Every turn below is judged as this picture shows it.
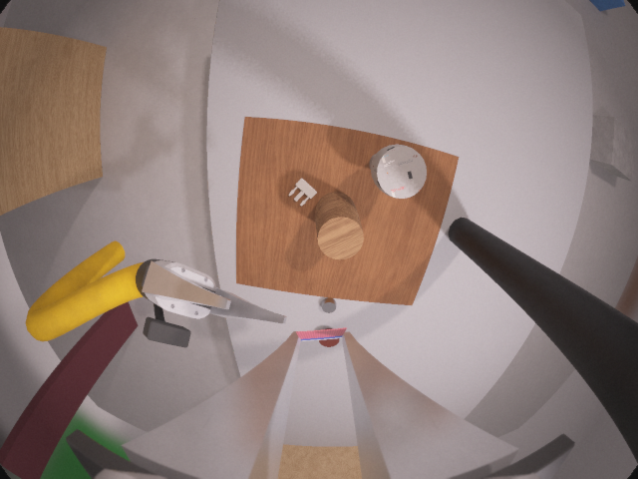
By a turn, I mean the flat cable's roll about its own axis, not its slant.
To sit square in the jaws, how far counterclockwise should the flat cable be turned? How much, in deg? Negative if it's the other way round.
-5.2
